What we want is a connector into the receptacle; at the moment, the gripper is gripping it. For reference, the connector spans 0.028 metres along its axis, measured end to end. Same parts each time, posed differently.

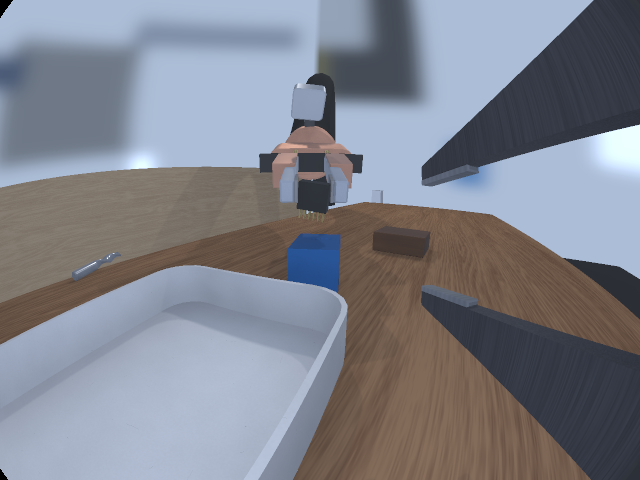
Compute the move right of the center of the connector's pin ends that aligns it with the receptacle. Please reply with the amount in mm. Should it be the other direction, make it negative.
6.0

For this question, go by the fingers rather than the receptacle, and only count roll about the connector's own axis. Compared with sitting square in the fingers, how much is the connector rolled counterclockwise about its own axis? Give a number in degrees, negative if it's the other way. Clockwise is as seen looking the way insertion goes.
-17

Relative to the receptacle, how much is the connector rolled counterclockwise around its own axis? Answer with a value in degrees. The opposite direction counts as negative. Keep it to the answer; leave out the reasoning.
-7
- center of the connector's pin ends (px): (311, 218)
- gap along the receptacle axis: 14.5 mm

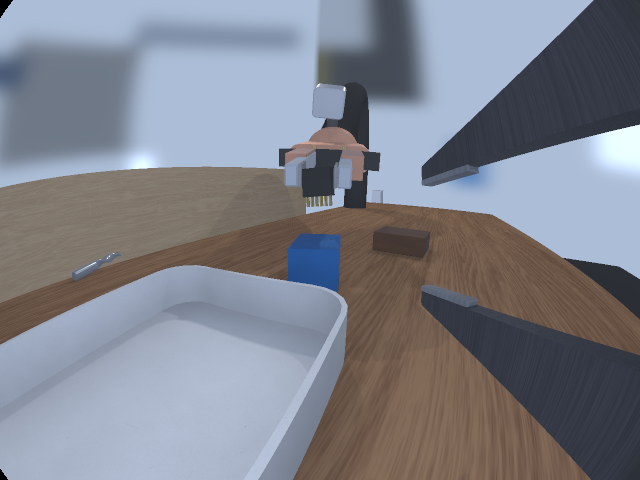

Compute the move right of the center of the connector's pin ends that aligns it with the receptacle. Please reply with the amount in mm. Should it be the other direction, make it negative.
0.1

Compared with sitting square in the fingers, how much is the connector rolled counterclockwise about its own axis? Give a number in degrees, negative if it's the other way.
-14

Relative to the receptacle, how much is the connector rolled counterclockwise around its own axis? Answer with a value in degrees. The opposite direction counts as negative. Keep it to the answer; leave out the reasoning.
-13
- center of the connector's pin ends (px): (319, 206)
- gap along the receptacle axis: 24.2 mm

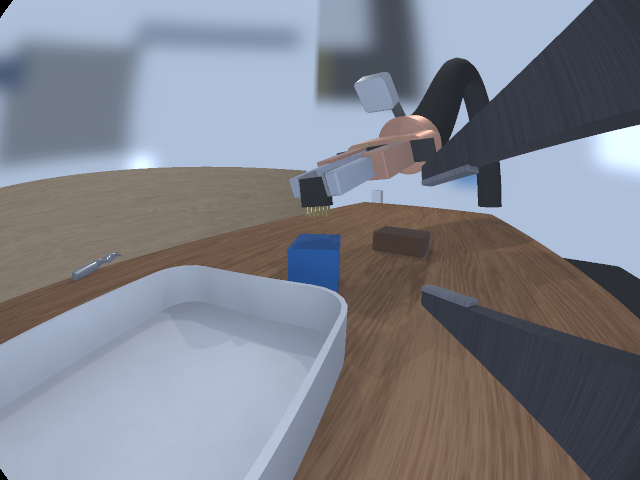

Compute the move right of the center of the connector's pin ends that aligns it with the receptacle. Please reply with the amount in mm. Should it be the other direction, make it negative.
1.0

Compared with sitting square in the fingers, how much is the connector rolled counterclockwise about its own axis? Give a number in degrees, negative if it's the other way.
12

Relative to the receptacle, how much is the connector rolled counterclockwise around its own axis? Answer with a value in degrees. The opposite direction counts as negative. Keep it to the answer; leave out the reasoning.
-27
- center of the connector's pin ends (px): (318, 216)
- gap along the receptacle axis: 17.1 mm

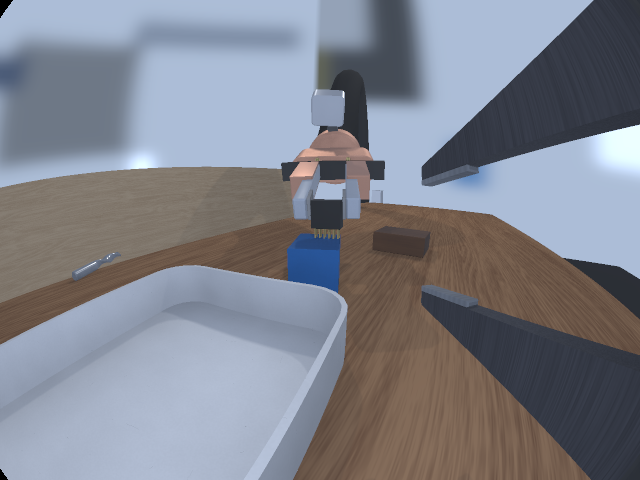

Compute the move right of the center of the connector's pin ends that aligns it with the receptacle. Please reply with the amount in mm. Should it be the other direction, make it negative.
-5.9

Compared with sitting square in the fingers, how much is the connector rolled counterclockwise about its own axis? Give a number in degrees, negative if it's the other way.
-12

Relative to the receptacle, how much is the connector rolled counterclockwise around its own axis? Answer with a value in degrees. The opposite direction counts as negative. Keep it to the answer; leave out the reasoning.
-12
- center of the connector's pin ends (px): (327, 237)
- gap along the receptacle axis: 1.0 mm

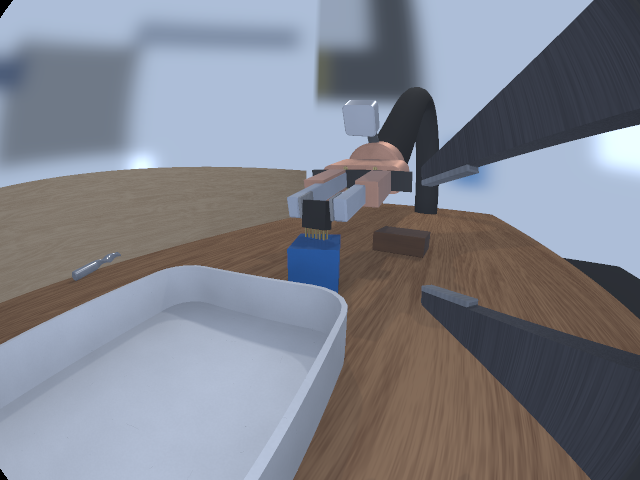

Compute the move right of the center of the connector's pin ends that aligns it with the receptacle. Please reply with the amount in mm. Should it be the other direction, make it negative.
2.4

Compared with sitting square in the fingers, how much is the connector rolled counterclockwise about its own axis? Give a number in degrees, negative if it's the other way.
-13

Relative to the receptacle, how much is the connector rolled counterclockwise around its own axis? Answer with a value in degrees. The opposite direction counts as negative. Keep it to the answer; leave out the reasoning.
-34
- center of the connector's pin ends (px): (316, 238)
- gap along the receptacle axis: 0.4 mm

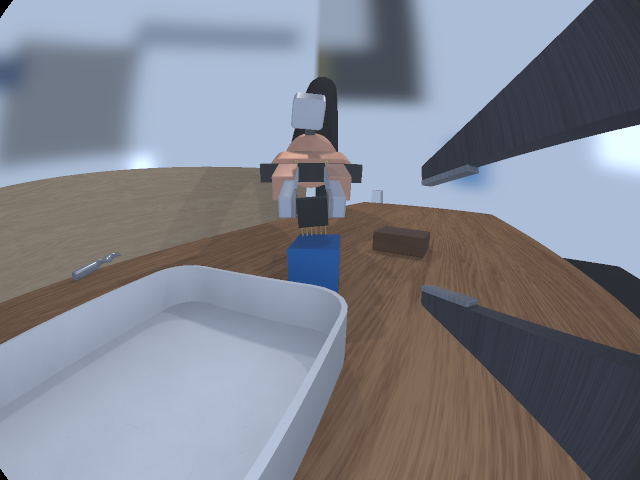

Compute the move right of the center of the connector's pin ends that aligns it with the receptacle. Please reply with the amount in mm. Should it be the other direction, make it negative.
3.9

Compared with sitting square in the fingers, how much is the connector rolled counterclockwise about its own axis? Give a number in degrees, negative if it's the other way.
1

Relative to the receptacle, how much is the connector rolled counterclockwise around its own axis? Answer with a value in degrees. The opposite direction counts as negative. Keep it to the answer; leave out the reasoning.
9
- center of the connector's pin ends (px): (314, 234)
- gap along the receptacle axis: 2.7 mm

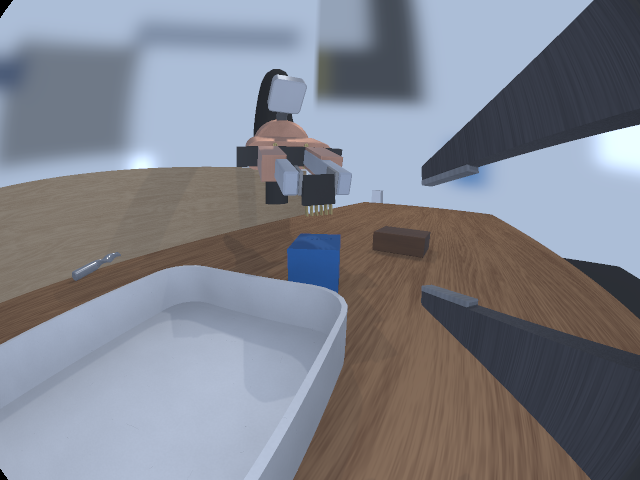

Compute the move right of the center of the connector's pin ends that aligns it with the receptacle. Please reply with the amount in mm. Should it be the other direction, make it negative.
0.3

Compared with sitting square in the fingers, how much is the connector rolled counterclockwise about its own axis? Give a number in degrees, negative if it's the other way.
0

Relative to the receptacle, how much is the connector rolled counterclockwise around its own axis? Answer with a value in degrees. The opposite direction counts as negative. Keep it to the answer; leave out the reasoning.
23
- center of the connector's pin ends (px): (319, 215)
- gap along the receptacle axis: 19.0 mm

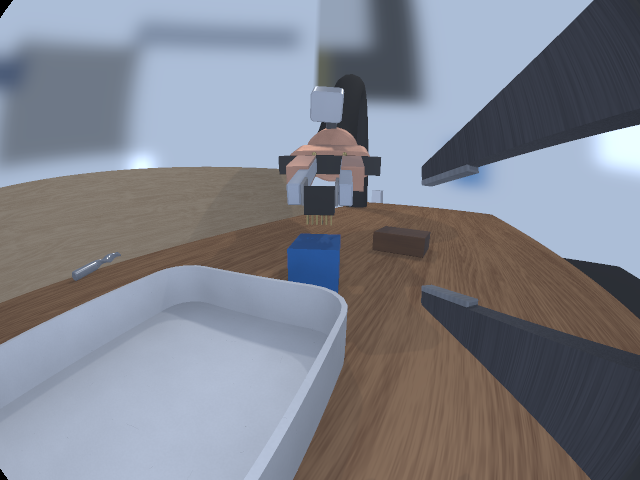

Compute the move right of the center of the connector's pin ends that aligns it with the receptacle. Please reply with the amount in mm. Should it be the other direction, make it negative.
0.0

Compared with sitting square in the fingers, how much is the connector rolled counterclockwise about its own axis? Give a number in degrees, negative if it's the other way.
0

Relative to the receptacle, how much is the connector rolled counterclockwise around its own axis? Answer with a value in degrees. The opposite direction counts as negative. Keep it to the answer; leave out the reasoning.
0
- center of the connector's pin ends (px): (319, 224)
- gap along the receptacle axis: 10.8 mm
